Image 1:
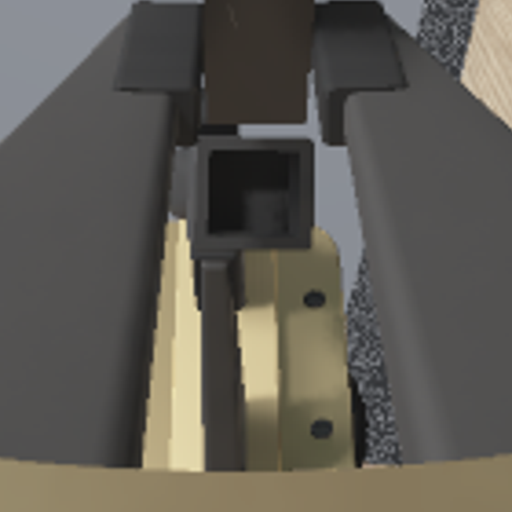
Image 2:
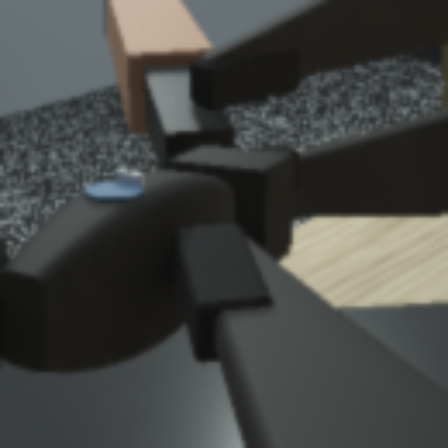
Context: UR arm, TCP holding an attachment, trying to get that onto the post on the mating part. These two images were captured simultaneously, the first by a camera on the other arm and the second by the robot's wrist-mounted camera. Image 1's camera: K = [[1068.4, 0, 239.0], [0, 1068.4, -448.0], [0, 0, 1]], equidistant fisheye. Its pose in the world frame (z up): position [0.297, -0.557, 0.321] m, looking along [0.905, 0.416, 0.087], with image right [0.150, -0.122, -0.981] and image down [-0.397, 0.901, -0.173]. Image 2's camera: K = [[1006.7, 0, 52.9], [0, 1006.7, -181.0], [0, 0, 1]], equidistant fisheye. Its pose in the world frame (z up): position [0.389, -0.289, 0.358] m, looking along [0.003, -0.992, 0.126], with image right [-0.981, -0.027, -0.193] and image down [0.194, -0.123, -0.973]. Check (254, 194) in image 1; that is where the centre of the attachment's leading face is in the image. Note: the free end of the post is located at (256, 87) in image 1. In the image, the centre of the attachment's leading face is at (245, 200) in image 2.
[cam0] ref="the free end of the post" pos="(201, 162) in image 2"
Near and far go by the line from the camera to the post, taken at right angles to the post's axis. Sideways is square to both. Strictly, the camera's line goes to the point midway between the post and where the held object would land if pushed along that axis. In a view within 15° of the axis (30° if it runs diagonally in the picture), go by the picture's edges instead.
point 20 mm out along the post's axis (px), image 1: (254, 175)
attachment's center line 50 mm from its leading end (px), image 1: (218, 181)
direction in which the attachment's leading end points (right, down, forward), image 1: [0.11, -0.53, -0.84]
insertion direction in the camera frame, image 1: [0.00, -0.92, -0.40]
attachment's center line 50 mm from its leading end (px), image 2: (50, 307)
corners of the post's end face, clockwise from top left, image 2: (165, 132), (234, 127), (235, 191), (167, 196)
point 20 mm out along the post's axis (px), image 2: (219, 207)
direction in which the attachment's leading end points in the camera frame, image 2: [0.57, 0.09, 0.82]
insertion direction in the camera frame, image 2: [0.00, 0.00, 1.00]
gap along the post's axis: 18.3 mm
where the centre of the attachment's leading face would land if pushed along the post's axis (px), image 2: (225, 160)
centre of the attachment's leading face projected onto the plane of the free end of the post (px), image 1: (255, 114)
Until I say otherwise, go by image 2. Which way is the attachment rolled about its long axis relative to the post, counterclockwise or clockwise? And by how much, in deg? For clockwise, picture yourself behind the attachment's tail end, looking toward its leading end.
clockwise, 1 deg
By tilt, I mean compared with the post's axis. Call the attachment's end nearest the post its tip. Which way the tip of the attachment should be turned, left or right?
It should be turned to the left.
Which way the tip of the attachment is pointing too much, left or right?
It points too much to the right.
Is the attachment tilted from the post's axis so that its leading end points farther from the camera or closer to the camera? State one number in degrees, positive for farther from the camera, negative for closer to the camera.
+21
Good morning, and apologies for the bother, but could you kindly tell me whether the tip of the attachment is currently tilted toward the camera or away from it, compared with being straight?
Away
